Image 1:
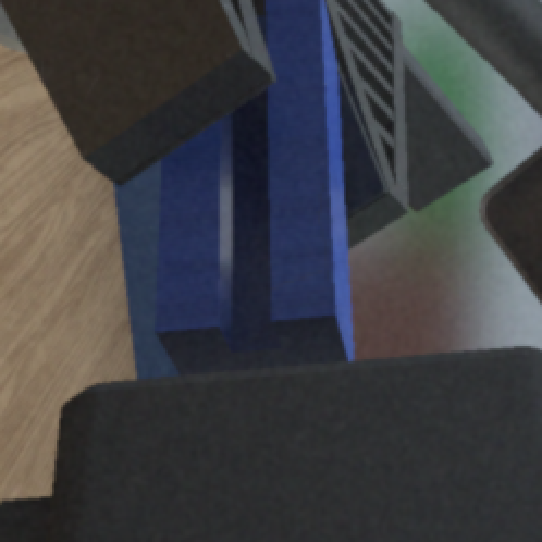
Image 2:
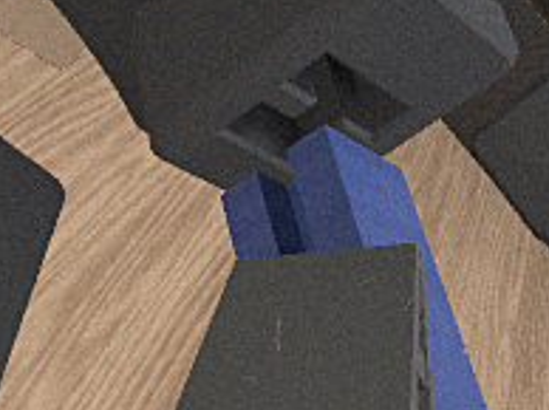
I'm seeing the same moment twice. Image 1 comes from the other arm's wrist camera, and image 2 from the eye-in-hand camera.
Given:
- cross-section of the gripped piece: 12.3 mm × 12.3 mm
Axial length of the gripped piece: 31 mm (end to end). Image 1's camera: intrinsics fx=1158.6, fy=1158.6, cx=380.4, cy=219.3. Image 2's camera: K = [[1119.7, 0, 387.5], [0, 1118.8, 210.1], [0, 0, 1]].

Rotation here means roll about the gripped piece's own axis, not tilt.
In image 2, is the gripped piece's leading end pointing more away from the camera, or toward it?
Away
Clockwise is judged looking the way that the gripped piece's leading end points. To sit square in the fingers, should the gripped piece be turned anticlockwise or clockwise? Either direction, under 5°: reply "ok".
Clockwise
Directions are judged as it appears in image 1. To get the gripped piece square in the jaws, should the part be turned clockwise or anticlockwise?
Anticlockwise
